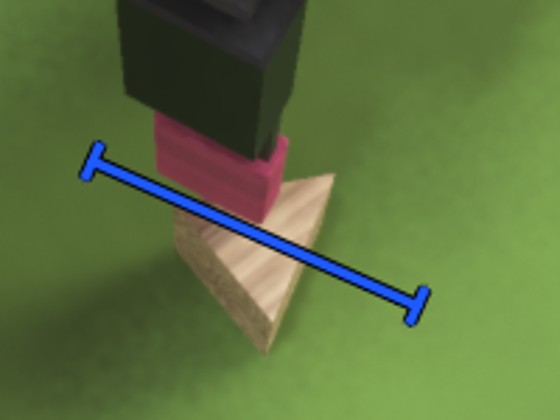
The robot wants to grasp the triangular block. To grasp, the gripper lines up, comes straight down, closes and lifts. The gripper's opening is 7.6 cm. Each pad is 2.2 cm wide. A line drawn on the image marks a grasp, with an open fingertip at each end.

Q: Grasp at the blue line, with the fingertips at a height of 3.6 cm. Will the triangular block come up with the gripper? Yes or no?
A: Yes
